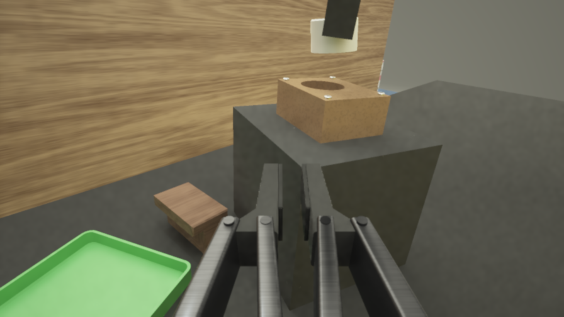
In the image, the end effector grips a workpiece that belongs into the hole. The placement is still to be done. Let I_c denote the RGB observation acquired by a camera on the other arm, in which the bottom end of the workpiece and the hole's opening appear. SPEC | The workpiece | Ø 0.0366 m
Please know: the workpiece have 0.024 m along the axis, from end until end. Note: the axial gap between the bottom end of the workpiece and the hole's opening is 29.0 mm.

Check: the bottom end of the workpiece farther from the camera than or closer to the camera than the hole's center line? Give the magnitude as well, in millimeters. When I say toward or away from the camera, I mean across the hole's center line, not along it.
Unclear from this view: probably between 20.0 mm closer and 1.0 mm closer. I'd look again from closer, or from another side.
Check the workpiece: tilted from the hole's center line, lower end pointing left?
No
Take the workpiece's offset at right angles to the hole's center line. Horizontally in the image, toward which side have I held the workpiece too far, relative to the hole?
The right.
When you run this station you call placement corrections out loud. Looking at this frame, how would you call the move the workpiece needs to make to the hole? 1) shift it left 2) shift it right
1
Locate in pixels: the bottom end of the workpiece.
x=333, y=51
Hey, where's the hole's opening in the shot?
x=322, y=85
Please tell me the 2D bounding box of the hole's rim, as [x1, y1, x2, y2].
[300, 80, 344, 90]
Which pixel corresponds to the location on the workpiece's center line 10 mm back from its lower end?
x=333, y=37
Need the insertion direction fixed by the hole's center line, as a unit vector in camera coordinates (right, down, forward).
[-0.06, 0.91, 0.42]
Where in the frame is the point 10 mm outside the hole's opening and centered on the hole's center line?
x=324, y=73
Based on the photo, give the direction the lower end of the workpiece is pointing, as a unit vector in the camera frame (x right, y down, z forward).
[0.06, 0.92, 0.40]
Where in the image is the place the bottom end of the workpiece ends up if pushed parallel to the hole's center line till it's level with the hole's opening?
x=329, y=86
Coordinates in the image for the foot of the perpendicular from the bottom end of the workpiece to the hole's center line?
x=326, y=50
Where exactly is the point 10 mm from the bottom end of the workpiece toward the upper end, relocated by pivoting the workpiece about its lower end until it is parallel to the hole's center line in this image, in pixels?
x=335, y=37
